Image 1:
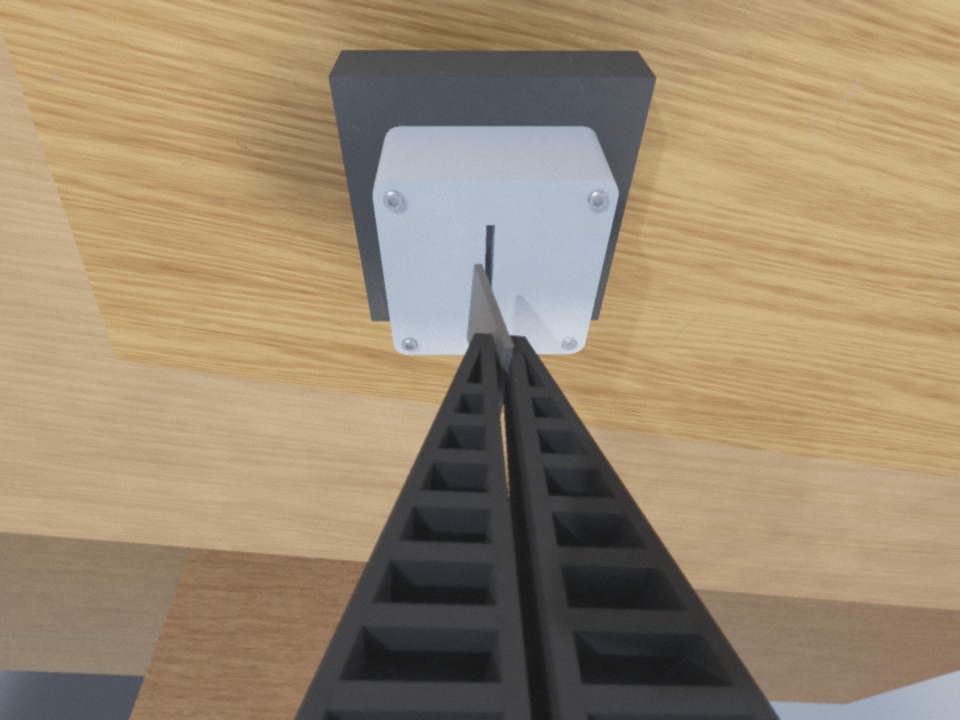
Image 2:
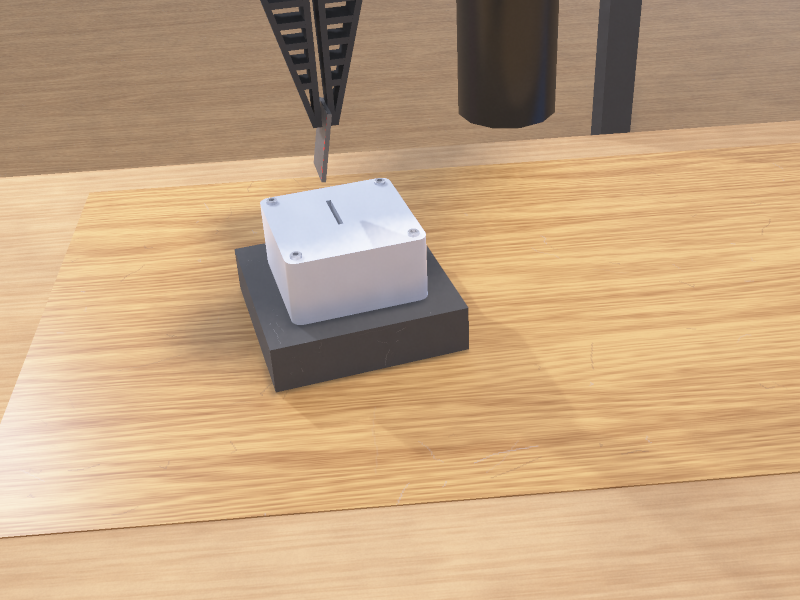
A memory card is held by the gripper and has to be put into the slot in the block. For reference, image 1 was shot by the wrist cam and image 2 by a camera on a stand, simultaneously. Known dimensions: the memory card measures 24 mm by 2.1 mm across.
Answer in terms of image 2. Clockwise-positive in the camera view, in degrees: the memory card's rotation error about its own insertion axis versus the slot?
5°
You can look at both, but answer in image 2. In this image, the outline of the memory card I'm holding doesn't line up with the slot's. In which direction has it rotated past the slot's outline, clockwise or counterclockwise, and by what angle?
Clockwise, 5°.
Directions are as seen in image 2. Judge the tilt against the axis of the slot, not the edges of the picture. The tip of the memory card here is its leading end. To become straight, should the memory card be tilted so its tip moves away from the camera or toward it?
It should be tilted so its tip moves away from the camera.
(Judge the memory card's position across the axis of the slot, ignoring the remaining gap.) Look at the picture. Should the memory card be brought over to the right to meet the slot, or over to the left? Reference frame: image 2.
right
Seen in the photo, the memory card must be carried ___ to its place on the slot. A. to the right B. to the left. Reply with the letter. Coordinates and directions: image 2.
A
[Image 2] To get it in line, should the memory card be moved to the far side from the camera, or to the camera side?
To the camera side, 1 mm.
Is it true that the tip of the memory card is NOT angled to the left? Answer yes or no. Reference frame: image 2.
no
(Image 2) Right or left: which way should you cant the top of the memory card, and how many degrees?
Left, 10 degrees
